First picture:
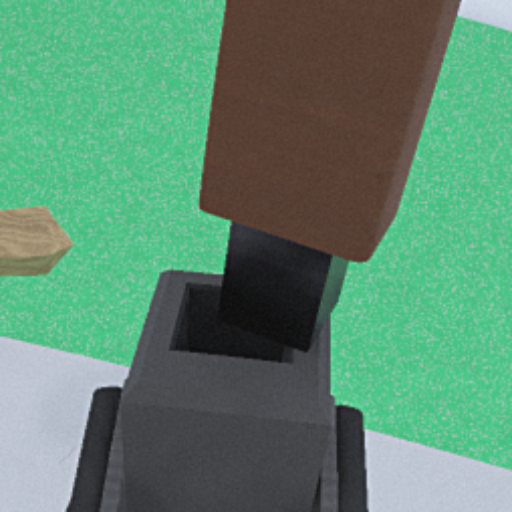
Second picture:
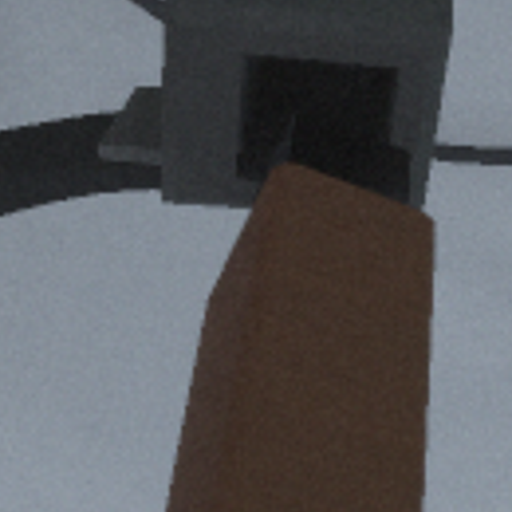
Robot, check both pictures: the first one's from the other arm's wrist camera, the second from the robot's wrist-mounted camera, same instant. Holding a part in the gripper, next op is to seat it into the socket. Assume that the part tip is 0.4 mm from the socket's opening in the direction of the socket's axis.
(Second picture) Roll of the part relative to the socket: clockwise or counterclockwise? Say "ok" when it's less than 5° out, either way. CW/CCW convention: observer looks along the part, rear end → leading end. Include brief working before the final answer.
Across its leading end, its midline runs from (277, 152) to (383, 191)
Matched to the socket, that would run from (273, 166) to (387, 178)
So it's rolled about 18° clockwise
Answer: clockwise
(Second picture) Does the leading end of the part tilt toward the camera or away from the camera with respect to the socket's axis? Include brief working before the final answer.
If it were straight, the part would be seen about 33° from end-on
It's seen about 35° from end-on
Its rear end leans 35 - 33 = 2° away from the camera, so its leading end points toward the camera
Answer: toward
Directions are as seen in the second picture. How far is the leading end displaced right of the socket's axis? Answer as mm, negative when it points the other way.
2.0
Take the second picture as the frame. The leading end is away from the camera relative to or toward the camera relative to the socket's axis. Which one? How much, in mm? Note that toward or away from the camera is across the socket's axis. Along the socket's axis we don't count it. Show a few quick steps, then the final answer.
The second picture: leading end at (330, 171), socket at (315, 124)
The first picture: leading end at (279, 313), socket at (236, 320)
Let g be the gap along the axis, d the offset away from the second picture's camera, and s the offset to the right in the second picture
s ≈ 2.0 mm
In the second picture it looks 4.4 mm out along the axis: 0.51 g + 0.86 d - 0.01 s = 4.4
In the first picture it looks 1.4 mm out along the axis: 0.81 g - 0.03 d + 0.59 s = 1.4
Solving: g = 0.5 mm, d = 4.9 mm
Answer: 4.9 mm away
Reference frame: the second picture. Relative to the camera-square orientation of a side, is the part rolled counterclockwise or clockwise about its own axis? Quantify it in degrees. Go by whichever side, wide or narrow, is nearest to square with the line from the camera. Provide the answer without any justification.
17° clockwise
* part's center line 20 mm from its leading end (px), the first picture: (310, 164)
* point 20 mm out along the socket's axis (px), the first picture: (253, 166)
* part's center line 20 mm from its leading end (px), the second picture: (312, 305)
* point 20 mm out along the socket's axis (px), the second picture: (298, 245)
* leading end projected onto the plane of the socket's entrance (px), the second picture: (331, 169)
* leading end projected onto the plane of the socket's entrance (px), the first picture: (278, 315)
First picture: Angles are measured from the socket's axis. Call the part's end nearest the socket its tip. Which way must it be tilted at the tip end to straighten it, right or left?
right
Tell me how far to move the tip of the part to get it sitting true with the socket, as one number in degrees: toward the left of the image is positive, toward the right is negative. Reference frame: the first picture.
-3°
